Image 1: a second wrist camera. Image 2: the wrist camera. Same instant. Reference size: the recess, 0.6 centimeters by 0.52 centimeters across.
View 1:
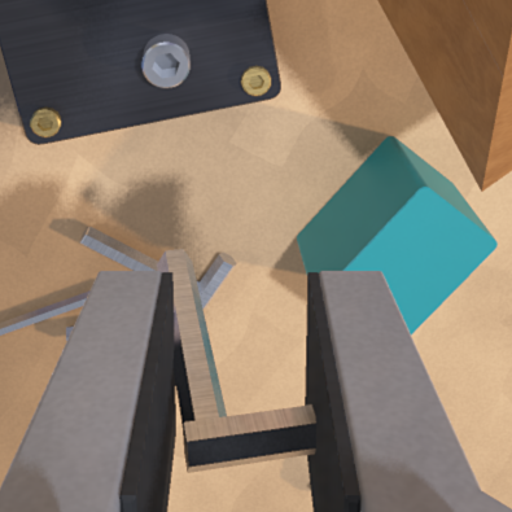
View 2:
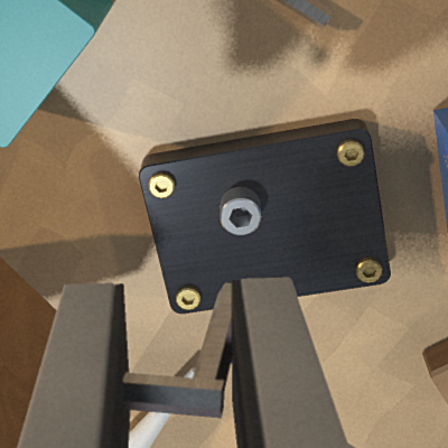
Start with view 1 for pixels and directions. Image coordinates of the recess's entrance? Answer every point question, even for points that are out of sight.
(166, 65)
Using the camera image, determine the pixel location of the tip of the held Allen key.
(174, 261)
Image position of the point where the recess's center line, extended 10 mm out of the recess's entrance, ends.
(165, 80)
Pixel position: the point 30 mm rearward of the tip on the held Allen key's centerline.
(204, 418)
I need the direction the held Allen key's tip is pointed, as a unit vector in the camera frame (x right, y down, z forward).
[-0.19, -0.35, 0.92]
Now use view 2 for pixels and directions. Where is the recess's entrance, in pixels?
(240, 217)
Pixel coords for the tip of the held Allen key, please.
(232, 294)
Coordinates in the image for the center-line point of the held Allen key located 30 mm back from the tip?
(208, 383)
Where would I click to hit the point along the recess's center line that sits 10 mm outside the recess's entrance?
(240, 236)
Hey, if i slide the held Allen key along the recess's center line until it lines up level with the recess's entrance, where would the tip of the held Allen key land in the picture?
(233, 170)
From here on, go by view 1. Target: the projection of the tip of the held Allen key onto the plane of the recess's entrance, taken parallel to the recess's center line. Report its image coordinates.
(175, 121)
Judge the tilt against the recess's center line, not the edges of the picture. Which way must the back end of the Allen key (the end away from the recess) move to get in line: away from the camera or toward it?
Toward it
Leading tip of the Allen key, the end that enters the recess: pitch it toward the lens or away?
Away
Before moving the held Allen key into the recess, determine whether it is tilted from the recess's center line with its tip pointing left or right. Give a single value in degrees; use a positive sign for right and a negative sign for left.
-6.8
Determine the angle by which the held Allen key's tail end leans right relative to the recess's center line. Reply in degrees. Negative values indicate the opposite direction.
6.8
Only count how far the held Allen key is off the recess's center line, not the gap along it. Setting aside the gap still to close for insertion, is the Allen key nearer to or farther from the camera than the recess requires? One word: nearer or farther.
farther
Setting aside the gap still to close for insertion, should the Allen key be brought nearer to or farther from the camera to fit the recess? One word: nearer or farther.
nearer
